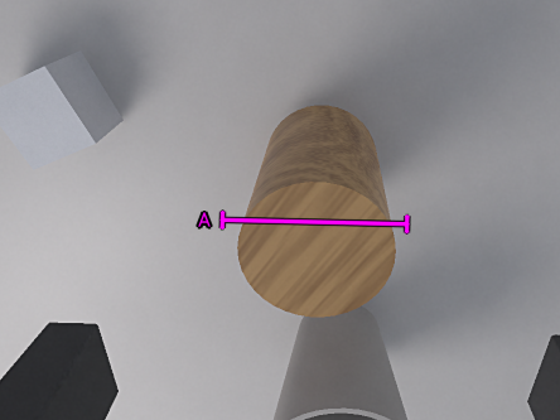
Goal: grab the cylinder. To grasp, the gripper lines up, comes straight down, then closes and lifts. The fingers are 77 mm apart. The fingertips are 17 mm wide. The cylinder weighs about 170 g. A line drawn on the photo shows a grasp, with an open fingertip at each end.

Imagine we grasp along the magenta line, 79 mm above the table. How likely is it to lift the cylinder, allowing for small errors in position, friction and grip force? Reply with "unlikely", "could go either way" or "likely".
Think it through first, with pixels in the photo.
Open fingertips: [222, 219] and [406, 224]
Way in: clear.
The fingers overlap it by 20 mm from their tips.
Width at the pads: 60 mm
Once gripped, the pads press on it head-on.
Weight: about 170 g
Center of mass: [319, 200], 4 mm horizontally from the middle of where it's gripped
The pads can hold that.
Answer: likely
